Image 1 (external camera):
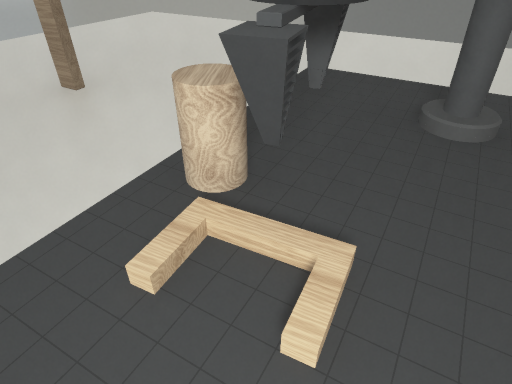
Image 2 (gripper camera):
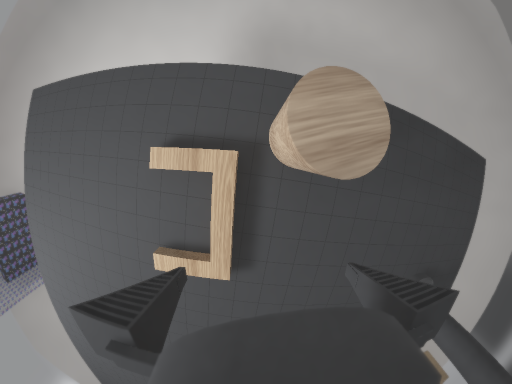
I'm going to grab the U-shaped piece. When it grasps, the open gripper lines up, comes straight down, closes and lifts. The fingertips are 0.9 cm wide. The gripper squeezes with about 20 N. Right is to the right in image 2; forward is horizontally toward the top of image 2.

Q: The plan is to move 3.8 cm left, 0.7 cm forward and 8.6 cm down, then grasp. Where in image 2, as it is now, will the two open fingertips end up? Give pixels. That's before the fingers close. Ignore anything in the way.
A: (175, 219) and (273, 220)

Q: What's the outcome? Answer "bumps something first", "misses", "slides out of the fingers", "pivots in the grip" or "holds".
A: holds

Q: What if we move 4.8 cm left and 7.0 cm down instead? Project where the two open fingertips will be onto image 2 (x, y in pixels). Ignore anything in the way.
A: (161, 230) and (264, 233)

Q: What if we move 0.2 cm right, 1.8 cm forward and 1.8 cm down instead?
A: (193, 235) and (341, 232)

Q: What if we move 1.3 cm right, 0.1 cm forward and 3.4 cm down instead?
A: (216, 249) and (343, 245)

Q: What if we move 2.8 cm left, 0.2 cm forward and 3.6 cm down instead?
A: (166, 244) and (293, 246)

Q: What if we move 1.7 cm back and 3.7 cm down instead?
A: (202, 267) and (324, 264)

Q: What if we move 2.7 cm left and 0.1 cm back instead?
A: (148, 270) and (305, 274)

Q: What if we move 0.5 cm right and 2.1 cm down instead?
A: (202, 257) and (340, 253)

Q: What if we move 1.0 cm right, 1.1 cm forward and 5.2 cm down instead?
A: (215, 228) and (332, 226)
